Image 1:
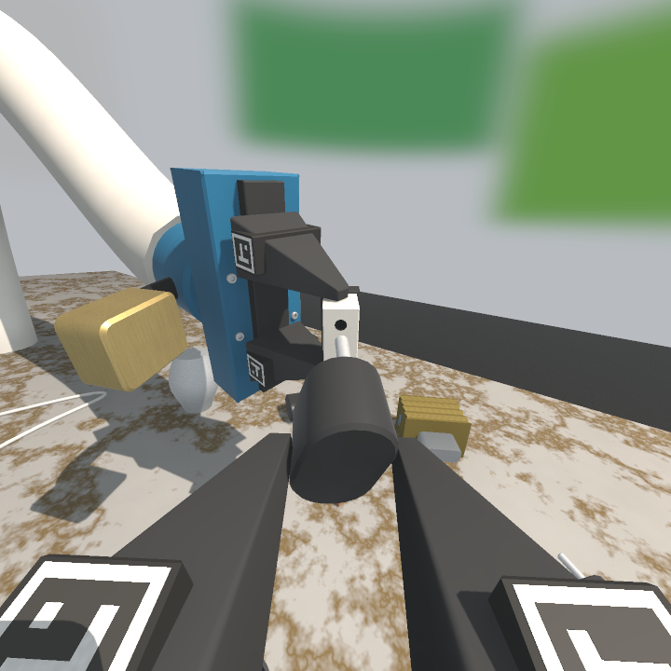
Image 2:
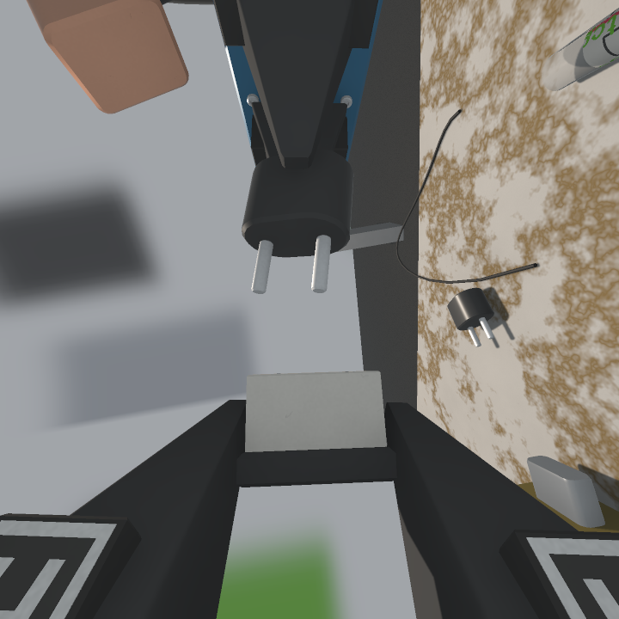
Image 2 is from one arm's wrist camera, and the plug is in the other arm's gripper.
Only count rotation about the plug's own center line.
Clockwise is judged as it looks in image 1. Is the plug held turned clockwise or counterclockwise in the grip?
clockwise

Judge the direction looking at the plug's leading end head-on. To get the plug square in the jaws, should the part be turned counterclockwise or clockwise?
clockwise
